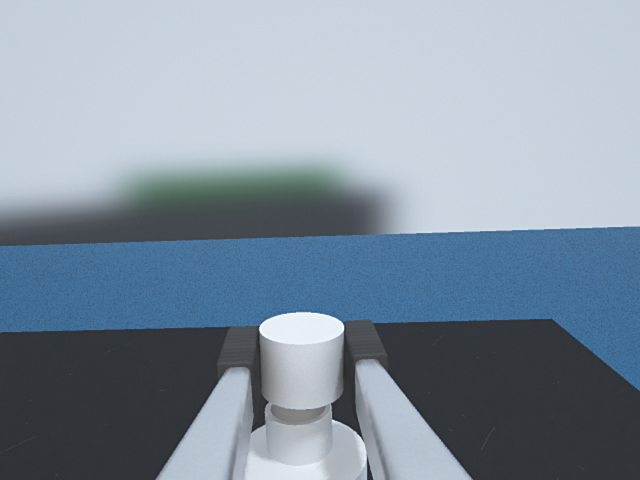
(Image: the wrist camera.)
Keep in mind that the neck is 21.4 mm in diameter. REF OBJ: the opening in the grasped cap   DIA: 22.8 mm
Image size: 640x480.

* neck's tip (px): (298, 406)
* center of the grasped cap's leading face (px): (302, 388)
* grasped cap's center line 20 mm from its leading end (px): (301, 328)
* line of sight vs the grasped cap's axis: 62°
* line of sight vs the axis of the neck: 60°
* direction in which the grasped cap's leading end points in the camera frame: [0.00, 0.98, 0.20]
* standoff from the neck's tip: 7.3 mm
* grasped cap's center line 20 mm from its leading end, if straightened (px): (299, 328)
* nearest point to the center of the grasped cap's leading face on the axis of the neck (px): (297, 385)
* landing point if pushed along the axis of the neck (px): (303, 409)

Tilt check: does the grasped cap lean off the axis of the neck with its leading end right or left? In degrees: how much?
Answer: left, 2°

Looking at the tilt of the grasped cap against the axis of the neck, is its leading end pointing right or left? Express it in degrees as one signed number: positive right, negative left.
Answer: -2

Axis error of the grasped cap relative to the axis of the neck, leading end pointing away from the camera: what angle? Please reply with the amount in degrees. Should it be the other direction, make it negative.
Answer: 0
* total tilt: 2°
